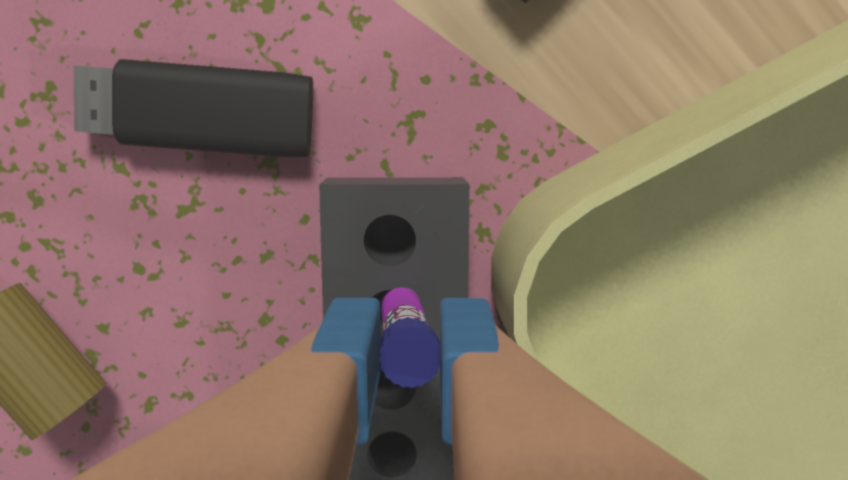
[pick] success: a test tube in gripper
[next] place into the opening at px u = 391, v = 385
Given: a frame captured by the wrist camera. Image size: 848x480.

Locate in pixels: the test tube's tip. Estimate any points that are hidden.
(401,305)
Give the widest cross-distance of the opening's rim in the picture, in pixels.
51
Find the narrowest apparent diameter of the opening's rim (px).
47
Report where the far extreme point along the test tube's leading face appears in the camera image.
(401,323)
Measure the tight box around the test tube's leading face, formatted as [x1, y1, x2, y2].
[383, 288, 418, 323]
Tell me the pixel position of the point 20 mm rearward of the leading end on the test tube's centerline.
(406,332)
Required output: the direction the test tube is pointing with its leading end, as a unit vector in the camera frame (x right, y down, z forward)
[-0.09, -0.17, 0.98]
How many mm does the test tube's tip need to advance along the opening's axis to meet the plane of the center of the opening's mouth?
1.6 mm
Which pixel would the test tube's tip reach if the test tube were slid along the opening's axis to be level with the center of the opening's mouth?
(401,303)
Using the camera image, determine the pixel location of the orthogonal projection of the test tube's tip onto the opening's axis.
(391,388)
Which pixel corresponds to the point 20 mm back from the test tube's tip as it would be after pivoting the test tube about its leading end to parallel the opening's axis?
(401,334)
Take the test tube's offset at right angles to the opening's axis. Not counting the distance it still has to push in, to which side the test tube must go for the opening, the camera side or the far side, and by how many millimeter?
To the far side, 18.9 mm.
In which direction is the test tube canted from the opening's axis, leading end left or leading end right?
Left
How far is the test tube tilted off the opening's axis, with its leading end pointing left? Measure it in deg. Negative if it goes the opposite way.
3
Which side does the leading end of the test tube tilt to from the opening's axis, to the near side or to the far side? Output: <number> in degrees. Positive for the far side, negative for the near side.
1
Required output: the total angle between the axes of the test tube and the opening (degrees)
3
